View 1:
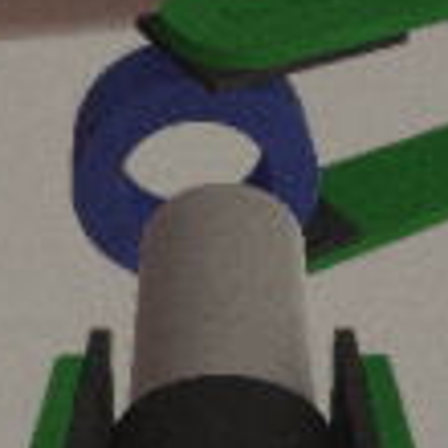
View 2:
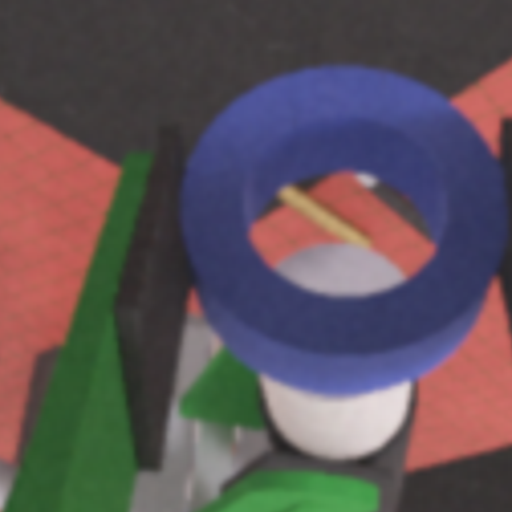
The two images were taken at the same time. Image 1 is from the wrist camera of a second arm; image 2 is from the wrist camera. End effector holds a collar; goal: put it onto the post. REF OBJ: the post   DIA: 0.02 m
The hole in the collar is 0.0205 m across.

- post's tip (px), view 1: (222, 248)
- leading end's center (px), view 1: (195, 188)
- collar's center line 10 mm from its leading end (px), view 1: (191, 148)
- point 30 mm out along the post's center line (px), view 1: (222, 115)
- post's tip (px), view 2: (334, 321)
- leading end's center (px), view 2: (341, 253)
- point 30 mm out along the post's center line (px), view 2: (329, 223)
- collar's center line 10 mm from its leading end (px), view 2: (344, 211)
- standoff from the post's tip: 13.3 mm
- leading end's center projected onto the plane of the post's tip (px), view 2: (342, 294)
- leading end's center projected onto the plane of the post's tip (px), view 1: (194, 252)
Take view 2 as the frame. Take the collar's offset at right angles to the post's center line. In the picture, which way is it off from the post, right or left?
right
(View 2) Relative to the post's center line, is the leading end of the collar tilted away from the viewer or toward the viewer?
toward
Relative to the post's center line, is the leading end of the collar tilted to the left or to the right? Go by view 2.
left
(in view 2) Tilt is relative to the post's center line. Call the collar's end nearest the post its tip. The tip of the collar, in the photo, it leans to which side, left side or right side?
left
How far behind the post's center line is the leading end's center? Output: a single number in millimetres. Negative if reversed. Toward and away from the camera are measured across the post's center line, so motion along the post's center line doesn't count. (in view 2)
+3.4
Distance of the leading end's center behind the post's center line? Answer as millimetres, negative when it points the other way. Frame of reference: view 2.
+3.4
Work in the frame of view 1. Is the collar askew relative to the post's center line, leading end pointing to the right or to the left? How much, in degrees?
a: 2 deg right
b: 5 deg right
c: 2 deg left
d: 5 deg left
b
